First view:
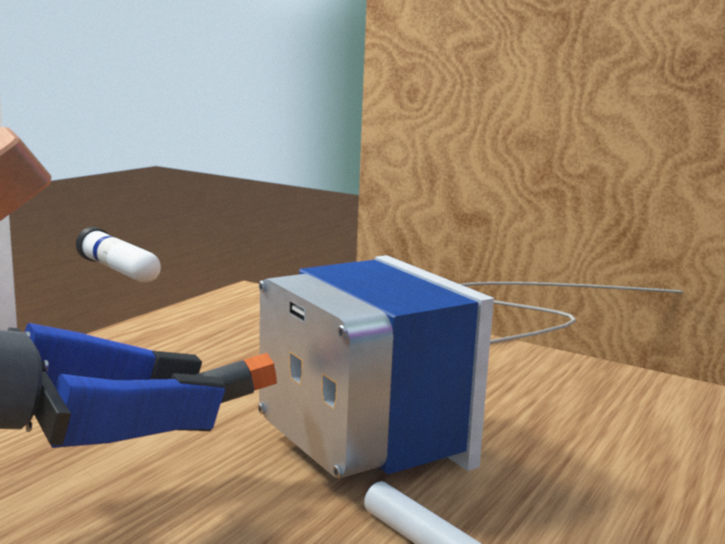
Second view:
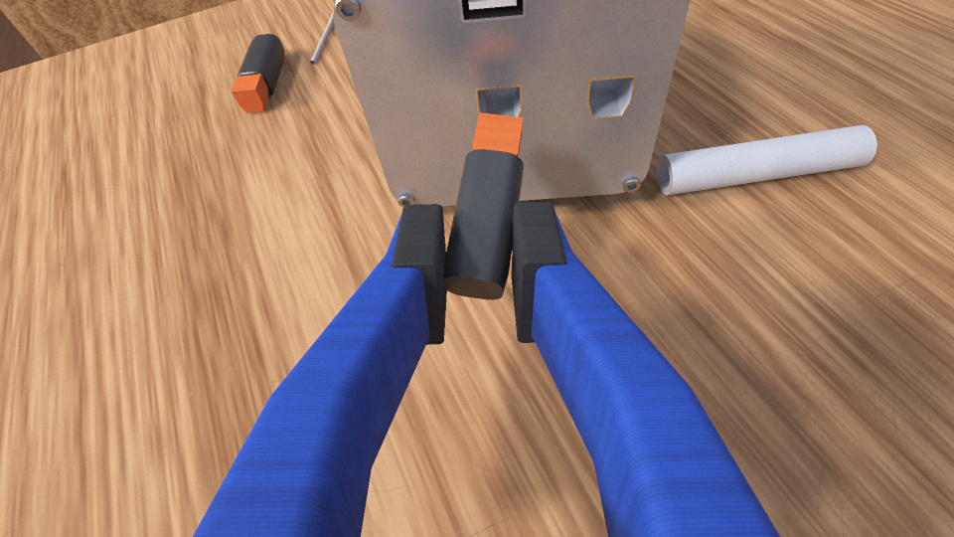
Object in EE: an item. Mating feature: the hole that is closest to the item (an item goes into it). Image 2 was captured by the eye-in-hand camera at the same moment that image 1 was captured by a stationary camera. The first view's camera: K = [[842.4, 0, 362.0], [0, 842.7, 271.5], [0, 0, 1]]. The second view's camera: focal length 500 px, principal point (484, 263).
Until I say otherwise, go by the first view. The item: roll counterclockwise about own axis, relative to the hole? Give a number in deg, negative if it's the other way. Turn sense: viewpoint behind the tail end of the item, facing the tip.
-5
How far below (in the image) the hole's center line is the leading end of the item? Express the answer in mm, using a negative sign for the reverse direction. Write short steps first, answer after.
Tip at (272, 368), hole at (295, 368)
Gap along the axis ≈ 14.1 mm
Pushed straight in, it lands at (295, 364)
Its miss has a component of 4.3 px up in the image
Scale that way ≈ 1.84 px/mm
Offset = 4.3 / 1.84 = 2.3 mm
Final answer: -2.3
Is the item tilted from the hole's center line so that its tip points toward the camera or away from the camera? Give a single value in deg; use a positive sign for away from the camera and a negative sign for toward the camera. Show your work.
If it were straight, the item would be seen about 65° from end-on
It's seen about 80° from end-on
Its tail end leans 80 - 65 = 15° away from the camera, so its tip points toward the camera
Final answer: -15
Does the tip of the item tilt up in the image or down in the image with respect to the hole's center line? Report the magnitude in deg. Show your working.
Tip at (272, 368)
20 mm back along its center line: (236, 380)
If it were straight, that would be at (238, 375)
The difference has a component of 4.2 px down in the image
At about 1.91 px/mm, that's 4.2 / 1.91 = 2.2 mm
Its tail end leans asin(2.2 / 20) = 6° that way, so its tip points up in the image
Final answer: 6 degrees up
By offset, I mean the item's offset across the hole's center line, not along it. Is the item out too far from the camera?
No
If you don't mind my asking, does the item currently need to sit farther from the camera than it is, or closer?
farther
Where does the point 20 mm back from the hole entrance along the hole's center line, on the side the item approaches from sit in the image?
(262, 375)
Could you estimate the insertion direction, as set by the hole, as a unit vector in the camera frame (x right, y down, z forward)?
[0.84, -0.11, 0.54]
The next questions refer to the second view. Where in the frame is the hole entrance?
(499, 107)
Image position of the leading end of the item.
(500, 129)
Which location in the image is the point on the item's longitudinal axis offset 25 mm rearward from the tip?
(488, 200)
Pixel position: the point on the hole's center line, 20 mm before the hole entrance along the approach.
(502, 149)
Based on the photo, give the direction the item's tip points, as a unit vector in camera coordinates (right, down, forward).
[0.15, -0.91, 0.39]
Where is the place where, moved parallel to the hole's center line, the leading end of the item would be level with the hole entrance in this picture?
(499, 100)
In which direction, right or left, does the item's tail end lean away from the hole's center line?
Left
